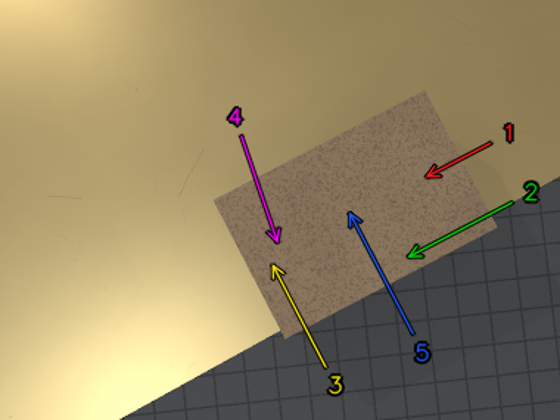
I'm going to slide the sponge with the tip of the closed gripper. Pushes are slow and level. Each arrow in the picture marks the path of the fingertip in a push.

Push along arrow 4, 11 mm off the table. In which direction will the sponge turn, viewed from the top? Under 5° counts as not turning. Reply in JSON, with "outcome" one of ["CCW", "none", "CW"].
{"outcome": "CCW"}
